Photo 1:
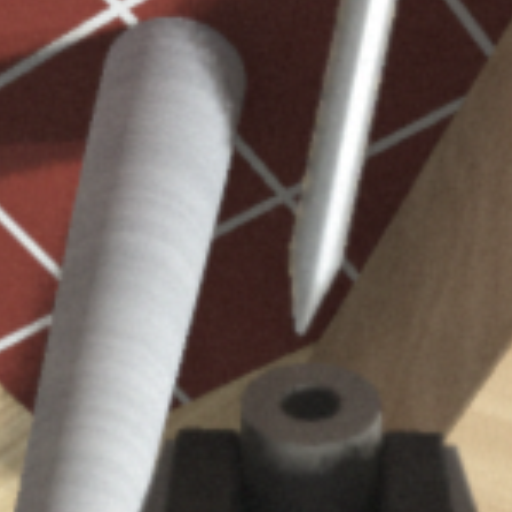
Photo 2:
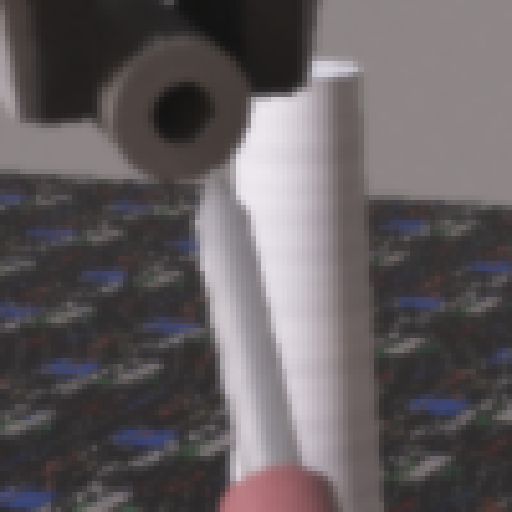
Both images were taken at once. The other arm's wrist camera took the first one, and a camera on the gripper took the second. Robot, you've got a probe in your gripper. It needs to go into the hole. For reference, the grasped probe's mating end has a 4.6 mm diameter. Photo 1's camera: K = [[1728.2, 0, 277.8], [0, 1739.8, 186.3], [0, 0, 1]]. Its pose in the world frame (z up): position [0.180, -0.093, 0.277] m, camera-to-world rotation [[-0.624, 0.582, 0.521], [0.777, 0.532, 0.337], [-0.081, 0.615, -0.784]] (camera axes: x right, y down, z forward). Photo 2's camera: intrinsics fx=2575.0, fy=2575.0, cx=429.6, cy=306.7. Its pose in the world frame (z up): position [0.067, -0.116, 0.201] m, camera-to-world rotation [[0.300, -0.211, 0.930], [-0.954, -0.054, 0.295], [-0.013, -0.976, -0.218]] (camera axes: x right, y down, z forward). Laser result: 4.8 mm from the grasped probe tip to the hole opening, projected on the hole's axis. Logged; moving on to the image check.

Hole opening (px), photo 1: x=310, y=402
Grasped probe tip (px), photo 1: x=299, y=331
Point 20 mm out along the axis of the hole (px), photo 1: x=312, y=202
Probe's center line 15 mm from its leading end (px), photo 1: x=333, y=168
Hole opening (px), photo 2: x=183, y=113
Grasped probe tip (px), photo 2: x=213, y=172
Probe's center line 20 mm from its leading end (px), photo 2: x=242, y=321
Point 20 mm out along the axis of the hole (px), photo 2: x=257, y=189
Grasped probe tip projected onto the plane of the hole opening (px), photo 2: x=196, y=155
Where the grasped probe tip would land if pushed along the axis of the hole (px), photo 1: x=299, y=377

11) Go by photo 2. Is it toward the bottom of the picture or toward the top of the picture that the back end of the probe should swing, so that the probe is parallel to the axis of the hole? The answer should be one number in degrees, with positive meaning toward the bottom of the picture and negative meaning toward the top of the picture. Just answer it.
-16

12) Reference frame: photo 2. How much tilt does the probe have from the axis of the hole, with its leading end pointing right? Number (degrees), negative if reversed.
11

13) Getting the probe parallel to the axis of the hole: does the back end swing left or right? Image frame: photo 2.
Right

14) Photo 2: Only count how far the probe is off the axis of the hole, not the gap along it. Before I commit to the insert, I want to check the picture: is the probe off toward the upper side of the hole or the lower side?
It's off toward the lower side in the picture.

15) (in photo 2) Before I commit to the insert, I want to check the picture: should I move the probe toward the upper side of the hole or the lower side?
Move it toward the upper side in the picture.

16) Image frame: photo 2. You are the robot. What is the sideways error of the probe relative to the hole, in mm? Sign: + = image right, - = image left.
+1.0 mm

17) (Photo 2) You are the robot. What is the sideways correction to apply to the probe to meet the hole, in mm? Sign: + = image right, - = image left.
-1.0 mm
